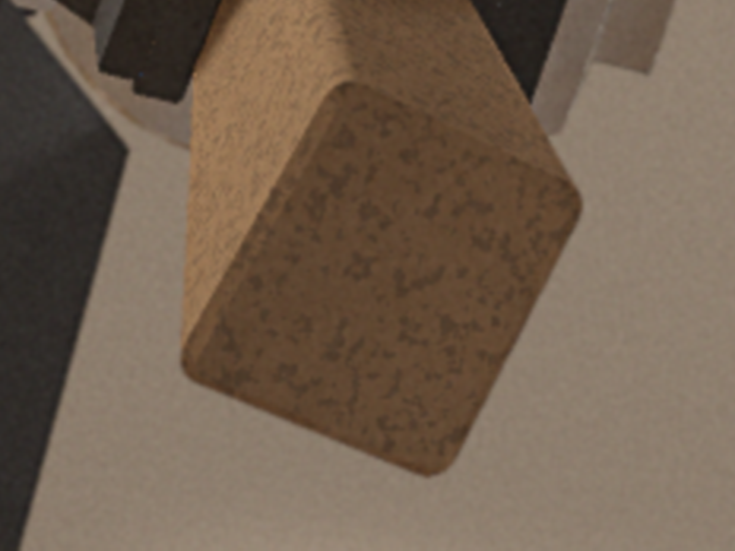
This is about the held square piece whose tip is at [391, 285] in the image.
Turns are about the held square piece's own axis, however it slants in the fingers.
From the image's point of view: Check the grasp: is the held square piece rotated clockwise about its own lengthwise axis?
yes
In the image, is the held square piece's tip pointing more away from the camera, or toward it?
toward
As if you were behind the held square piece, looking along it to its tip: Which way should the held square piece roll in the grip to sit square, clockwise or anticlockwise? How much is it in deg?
clockwise, 11°
